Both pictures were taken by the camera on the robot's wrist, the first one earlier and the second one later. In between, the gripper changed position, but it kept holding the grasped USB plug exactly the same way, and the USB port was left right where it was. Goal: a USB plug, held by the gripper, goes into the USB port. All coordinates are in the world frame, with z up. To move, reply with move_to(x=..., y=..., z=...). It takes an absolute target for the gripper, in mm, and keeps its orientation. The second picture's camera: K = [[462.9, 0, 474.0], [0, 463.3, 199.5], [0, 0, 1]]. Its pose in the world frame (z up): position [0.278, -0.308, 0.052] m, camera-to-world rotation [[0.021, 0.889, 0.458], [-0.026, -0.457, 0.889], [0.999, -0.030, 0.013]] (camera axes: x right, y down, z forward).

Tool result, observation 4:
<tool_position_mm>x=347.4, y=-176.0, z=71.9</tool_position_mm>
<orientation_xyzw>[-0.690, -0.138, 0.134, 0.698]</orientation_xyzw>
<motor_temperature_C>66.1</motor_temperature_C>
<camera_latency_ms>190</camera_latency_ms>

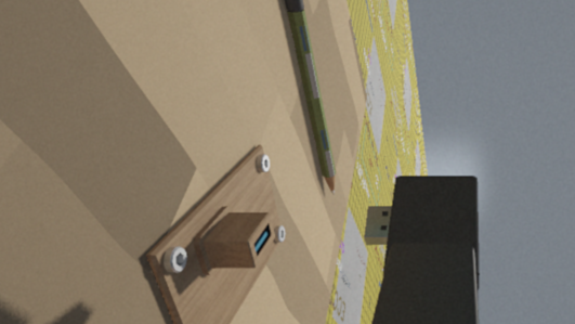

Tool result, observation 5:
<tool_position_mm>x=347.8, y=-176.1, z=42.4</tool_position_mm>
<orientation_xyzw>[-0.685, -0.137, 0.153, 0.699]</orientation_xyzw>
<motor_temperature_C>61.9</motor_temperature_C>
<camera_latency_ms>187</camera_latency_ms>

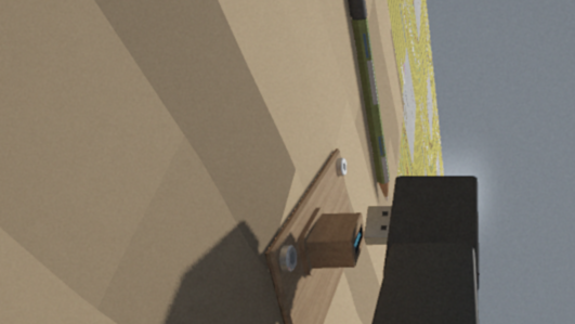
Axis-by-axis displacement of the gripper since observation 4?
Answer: x=0.4, y=-0.1, z=-29.5
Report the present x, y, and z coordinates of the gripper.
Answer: x=347.8, y=-176.1, z=42.4
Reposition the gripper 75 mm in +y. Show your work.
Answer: Now at x=347.8, y=-176.1, z=42.4
Move by x=0.0, y=75.0, z=0.0
x: 347.8 + 0.0 = 347.8
y: -176.1 + 75.0 = -101.1
z: 42.4 + 0.0 = 42.4
Final answer: move_to(x=347.8, y=-101.1, z=42.4)
